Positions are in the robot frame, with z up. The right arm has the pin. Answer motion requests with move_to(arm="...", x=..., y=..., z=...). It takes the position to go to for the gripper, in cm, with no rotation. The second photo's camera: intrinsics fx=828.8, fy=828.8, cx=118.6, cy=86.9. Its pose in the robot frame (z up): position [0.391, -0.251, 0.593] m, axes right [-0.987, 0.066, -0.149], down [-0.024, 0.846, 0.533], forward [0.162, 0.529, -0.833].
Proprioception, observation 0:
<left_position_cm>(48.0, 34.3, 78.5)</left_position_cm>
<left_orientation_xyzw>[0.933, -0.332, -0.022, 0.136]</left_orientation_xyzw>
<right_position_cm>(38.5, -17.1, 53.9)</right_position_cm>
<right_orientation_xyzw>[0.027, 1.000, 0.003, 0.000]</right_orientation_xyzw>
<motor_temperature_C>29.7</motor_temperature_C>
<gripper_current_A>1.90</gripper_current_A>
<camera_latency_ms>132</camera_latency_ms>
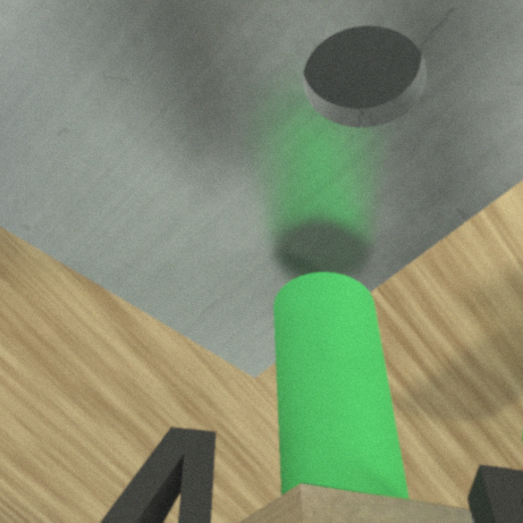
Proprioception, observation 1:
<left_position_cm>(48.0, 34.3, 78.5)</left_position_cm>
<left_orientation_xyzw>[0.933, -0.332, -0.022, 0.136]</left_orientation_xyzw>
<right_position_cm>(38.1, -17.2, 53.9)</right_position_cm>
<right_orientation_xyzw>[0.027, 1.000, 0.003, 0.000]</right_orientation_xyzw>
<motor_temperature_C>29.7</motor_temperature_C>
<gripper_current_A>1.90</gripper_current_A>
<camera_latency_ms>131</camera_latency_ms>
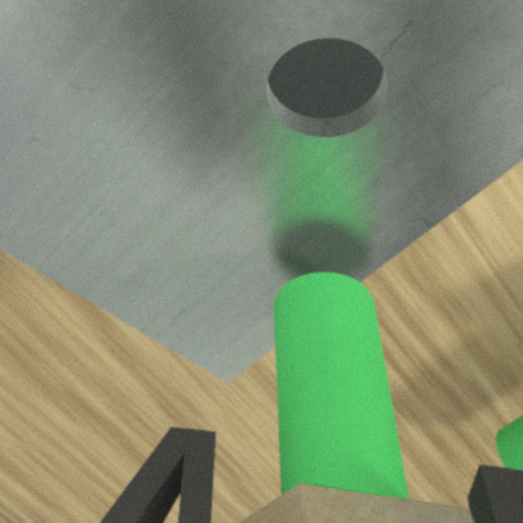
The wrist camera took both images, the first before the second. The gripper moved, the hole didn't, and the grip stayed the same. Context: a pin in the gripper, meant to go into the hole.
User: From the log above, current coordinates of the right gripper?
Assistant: (38.1, -17.2, 53.9)
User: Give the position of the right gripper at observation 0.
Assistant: (38.5, -17.1, 53.9)
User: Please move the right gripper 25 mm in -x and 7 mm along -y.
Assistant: move_to(arm="right", x=35.6, y=-17.9, z=53.9)
